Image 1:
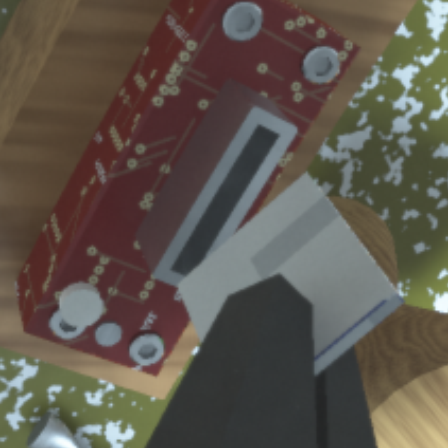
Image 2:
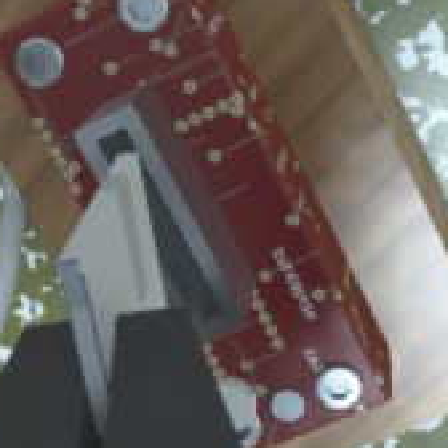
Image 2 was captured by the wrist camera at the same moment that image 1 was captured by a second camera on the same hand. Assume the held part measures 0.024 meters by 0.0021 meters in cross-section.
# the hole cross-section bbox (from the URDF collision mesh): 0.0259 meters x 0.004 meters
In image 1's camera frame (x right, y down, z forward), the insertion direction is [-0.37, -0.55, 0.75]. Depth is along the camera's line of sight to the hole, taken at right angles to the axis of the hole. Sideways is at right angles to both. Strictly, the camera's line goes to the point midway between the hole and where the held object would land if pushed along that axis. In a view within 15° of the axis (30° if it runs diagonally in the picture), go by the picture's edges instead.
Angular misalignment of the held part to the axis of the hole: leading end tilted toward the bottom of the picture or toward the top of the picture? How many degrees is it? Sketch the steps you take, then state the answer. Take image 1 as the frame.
Leading end at (244, 232)
30 mm back along its center line: (314, 354)
If it were straight, that would be at (320, 345)
The difference has a component of 7.9 px toward the bottom of the picture
At about 7.11 px/mm, that's 7.9 / 7.11 = 1.1 mm
Its rear end leans asin(1.1 / 30) = 2° that way, so its leading end points toward the top of the picture
Answer: Up, 2 degrees

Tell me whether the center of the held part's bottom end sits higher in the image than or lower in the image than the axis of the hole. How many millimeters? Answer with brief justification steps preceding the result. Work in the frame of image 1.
Leading end at (244, 232), hole at (223, 203)
Gap along the axis ≈ 10.1 mm
Pushed straight in, it lands at (225, 202)
Its miss has a component of 0.1 px toward the top of the picture
Scale that way ≈ 6.05 px/mm
Offset = 0.1 / 6.05 = 0.0 mm
Answer: 0.0 mm

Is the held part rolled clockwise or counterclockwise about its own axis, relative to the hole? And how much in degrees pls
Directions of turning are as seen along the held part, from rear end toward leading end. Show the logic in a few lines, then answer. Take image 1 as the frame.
Across its leading end, its midline runs from (181, 288) to (310, 175)
Matched to the hole, that would run from (201, 300) to (291, 161)
So it's rolled about 18° clockwise
Answer: Clockwise, 18 degrees

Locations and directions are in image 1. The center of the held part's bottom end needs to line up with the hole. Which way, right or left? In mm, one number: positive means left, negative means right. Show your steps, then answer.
Leading end at (244, 232), hole at (223, 203)
Gap along the axis ≈ 10.1 mm
Pushed straight in, it lands at (225, 202)
Its miss has a component of 1.5 px right
Scale that way ≈ 6.64 px/mm
Offset = 1.5 / 6.64 = 0.2 mm
Answer: +0.2
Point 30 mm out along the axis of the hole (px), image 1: (289, 302)
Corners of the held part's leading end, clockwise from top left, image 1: (176, 284), (306, 171), (314, 180), (186, 292)
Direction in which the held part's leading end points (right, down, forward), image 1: [-0.35, -0.59, 0.73]
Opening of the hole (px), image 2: (161, 228)
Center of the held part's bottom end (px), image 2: (147, 254)
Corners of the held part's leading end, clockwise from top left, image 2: (118, 154), (137, 151), (175, 350), (157, 351)
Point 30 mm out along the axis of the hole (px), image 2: (113, 323)
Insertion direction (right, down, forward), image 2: [0.13, -0.44, 0.89]
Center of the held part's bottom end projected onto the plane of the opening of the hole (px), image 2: (162, 227)
